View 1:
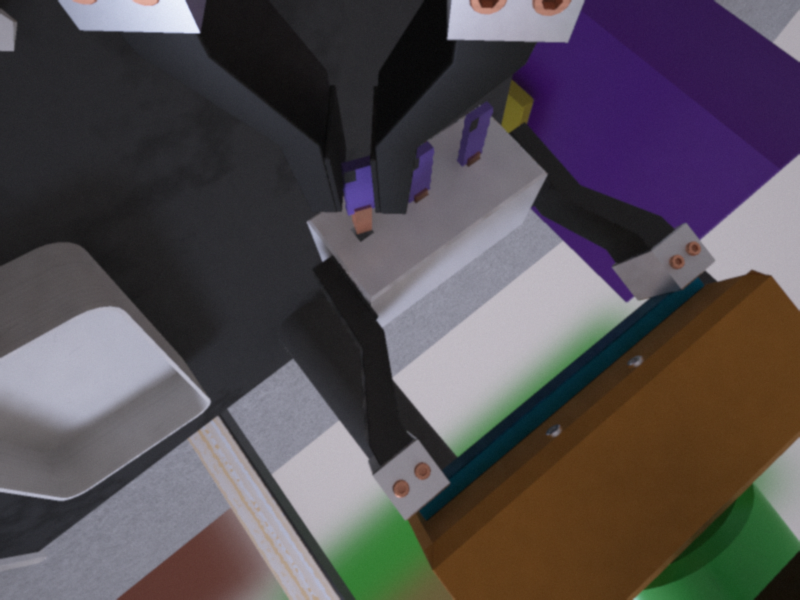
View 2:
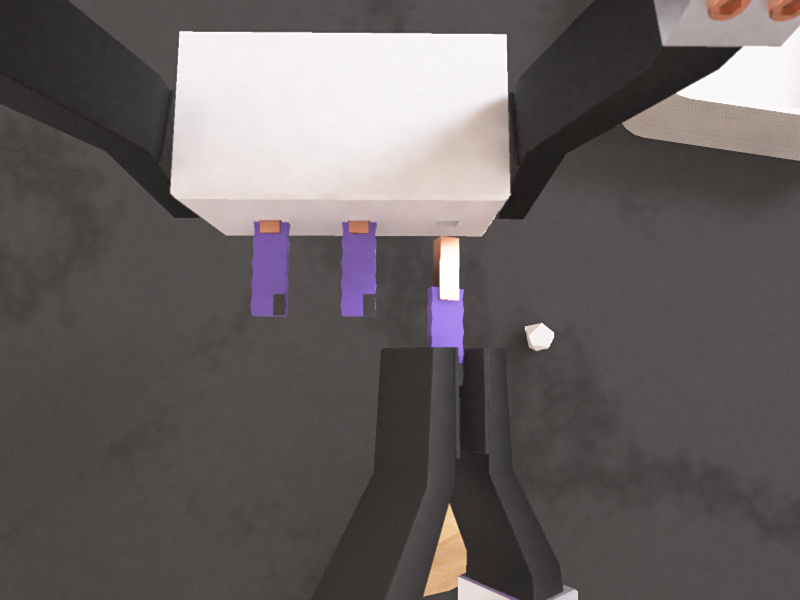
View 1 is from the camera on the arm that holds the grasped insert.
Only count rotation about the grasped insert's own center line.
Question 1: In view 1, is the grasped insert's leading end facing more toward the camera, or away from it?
Away
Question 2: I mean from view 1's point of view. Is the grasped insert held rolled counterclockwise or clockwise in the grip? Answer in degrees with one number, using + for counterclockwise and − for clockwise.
+21
